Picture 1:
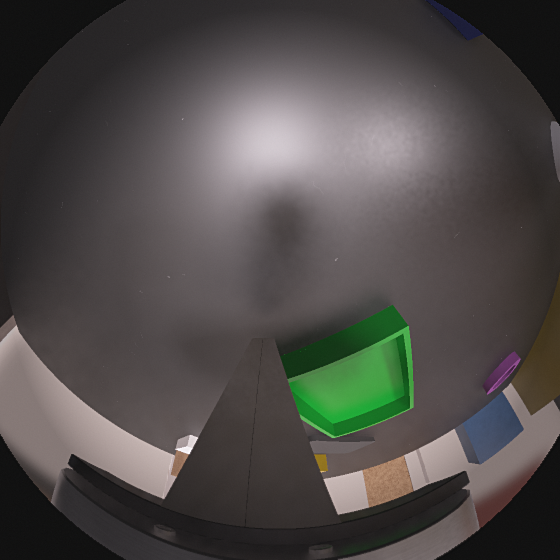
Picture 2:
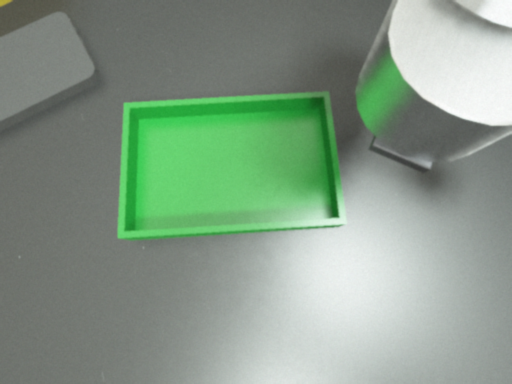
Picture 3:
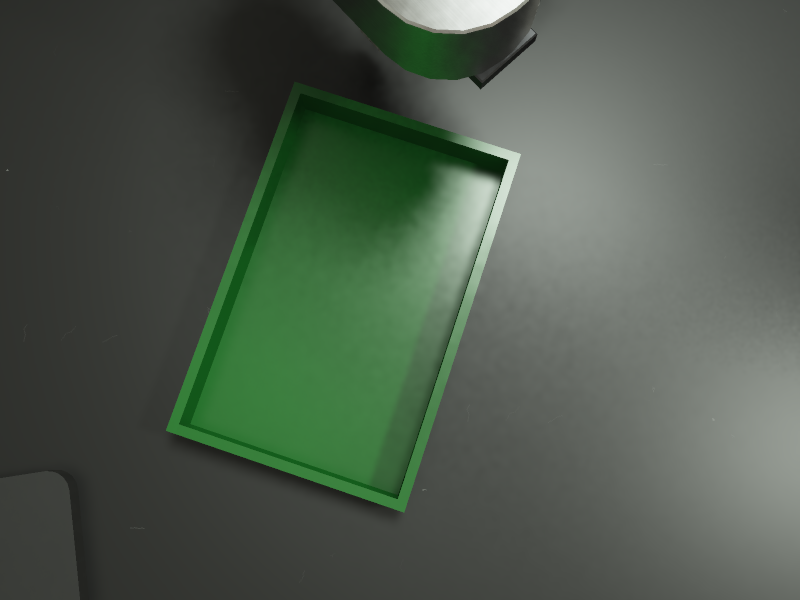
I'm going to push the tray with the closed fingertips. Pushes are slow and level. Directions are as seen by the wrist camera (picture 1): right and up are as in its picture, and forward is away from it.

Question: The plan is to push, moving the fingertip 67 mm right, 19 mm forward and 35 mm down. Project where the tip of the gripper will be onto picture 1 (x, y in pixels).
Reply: (362, 375)

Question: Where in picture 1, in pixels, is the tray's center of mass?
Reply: (355, 392)

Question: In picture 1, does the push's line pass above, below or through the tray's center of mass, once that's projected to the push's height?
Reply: Above it

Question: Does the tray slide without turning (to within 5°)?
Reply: No.

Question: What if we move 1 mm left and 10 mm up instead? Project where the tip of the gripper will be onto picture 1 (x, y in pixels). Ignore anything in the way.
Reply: (262, 322)

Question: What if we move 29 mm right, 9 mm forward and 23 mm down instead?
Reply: (313, 370)

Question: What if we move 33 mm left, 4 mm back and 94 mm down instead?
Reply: (221, 456)

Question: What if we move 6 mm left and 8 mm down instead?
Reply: (253, 353)

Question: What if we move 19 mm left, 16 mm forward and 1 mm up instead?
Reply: (235, 330)
